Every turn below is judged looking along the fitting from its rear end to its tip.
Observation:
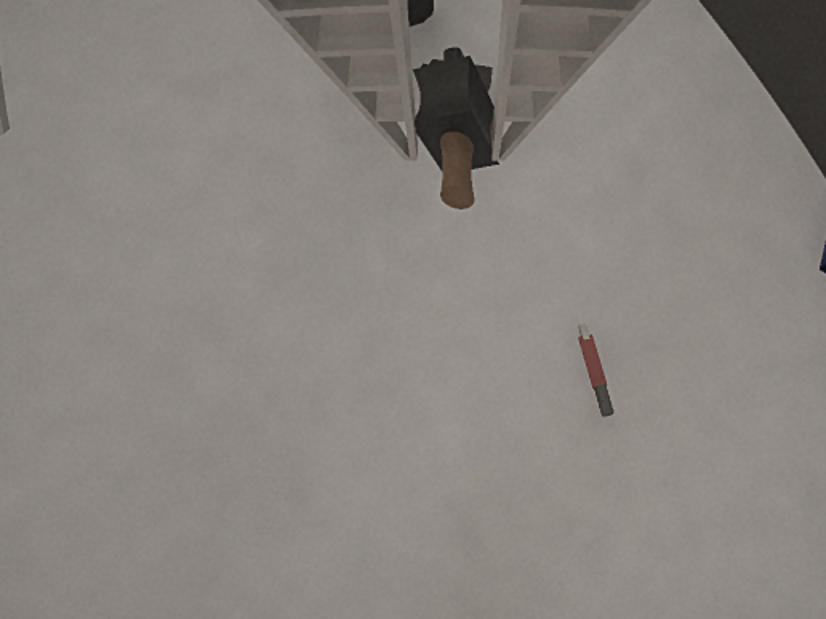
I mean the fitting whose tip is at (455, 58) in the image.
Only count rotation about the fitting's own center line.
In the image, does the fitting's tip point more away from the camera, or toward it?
away

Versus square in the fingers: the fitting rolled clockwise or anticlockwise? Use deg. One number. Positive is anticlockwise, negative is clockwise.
19
